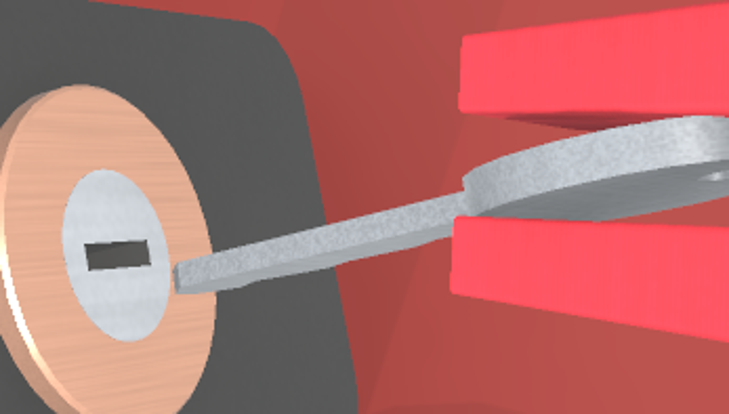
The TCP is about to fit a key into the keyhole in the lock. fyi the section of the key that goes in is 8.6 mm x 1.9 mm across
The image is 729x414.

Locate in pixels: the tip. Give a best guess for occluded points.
[184, 282]
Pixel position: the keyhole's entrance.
[118, 255]
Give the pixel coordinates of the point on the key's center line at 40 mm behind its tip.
[644, 171]
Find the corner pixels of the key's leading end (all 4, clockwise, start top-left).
[172, 270], [192, 270], [196, 294], [175, 294]
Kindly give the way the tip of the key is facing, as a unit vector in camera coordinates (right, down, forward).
[-0.79, 0.22, 0.57]
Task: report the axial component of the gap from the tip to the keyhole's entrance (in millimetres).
8.0 mm
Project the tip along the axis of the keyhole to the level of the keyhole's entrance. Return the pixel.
[104, 299]
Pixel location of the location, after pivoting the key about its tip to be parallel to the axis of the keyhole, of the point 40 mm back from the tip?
[662, 176]
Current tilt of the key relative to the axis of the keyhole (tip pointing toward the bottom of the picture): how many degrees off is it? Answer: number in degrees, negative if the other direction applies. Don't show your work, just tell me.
+0.9
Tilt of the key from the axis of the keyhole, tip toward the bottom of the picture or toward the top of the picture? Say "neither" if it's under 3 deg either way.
neither
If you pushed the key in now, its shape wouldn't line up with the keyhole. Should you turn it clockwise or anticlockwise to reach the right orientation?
Turn it anticlockwise.
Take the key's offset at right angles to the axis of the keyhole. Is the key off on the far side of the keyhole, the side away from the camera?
No
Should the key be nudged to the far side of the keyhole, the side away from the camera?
Yes
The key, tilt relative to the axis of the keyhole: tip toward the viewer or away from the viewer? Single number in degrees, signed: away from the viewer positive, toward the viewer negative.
+4.5
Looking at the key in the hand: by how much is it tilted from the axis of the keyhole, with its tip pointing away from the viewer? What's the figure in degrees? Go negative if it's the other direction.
+4.5
